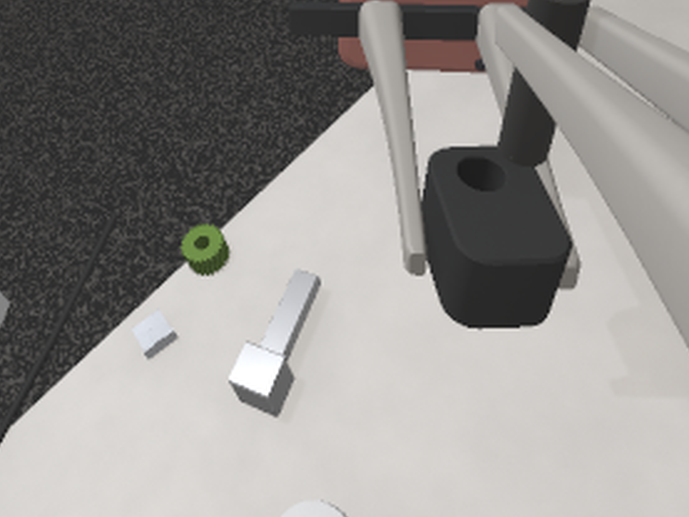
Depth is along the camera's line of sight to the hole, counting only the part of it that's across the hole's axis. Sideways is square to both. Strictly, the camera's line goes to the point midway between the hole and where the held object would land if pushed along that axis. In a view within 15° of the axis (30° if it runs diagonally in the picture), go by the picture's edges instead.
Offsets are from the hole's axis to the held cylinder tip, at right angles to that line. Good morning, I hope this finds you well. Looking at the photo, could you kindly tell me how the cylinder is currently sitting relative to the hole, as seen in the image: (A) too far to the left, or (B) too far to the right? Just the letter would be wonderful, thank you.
B
